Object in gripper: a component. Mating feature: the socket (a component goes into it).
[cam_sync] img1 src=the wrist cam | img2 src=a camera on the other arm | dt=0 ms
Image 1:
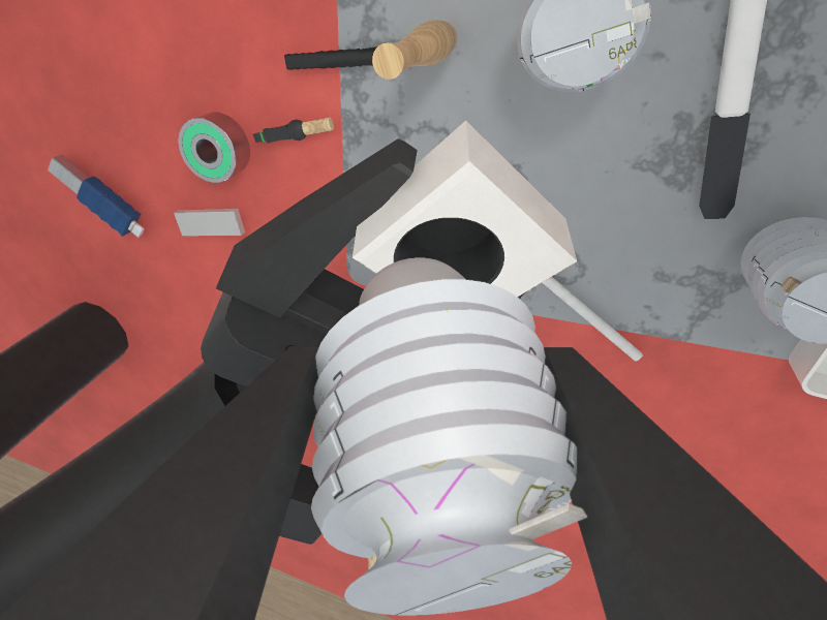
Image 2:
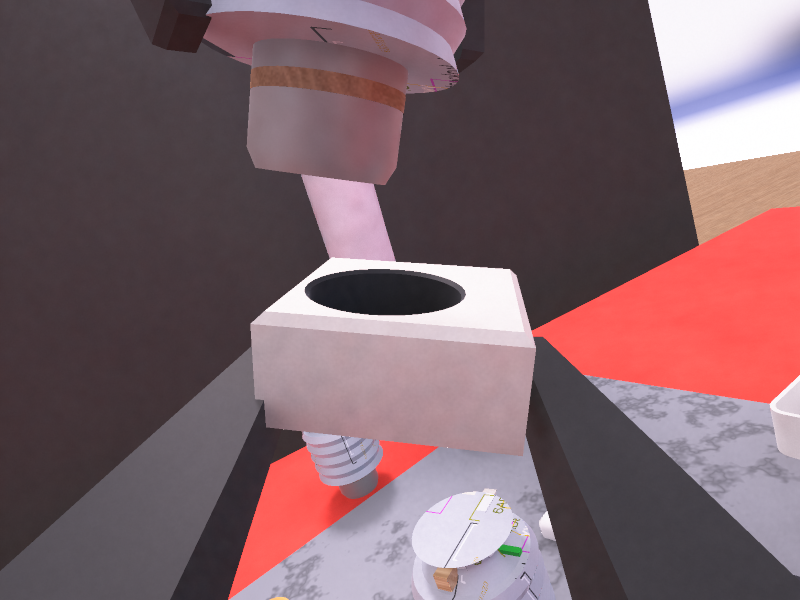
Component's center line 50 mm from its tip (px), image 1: (439, 461)
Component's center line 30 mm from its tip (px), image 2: (336, 23)
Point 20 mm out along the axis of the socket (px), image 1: (450, 307)
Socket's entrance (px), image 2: (385, 288)
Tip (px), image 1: (414, 294)
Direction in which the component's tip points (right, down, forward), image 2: [-0.13, 0.97, 0.22]

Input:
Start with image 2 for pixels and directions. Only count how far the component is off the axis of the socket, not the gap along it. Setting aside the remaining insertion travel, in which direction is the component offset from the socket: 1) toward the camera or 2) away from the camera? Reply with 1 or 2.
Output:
2
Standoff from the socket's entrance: 23.9 mm

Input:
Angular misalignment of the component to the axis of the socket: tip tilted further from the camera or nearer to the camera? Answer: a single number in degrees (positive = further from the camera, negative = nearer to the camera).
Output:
-4

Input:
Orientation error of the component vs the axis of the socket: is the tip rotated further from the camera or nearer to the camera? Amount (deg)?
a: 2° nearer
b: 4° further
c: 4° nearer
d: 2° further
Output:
c
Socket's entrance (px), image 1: (448, 261)
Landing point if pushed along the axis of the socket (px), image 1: (416, 237)
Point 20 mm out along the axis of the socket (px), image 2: (387, 198)
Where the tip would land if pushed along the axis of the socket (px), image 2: (323, 284)
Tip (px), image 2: (321, 176)

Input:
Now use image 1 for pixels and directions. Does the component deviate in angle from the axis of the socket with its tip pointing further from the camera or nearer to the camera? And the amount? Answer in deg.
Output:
0°

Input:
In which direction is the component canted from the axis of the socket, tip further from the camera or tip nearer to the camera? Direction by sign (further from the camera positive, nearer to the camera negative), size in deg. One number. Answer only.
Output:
0
